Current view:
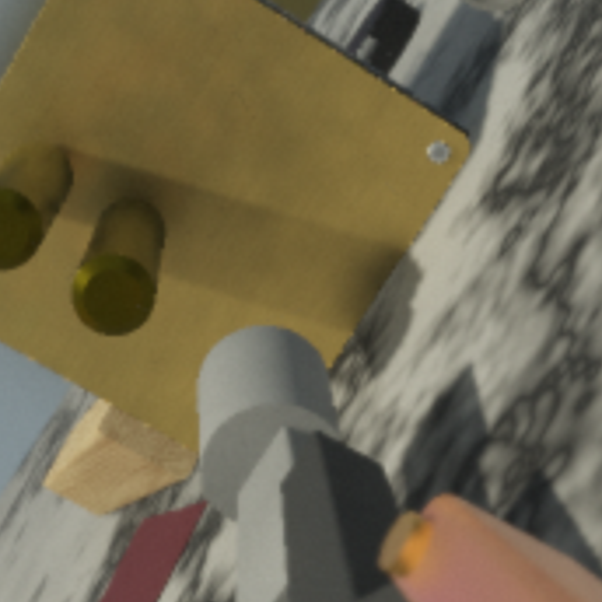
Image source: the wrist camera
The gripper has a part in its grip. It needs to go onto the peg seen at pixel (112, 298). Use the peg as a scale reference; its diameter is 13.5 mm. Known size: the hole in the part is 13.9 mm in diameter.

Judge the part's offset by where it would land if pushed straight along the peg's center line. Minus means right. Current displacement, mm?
-22.8 mm
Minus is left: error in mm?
22.8 mm
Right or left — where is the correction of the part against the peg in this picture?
Left
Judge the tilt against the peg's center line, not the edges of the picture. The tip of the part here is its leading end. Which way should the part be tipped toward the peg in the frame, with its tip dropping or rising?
dropping
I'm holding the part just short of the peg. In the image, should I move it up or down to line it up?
up
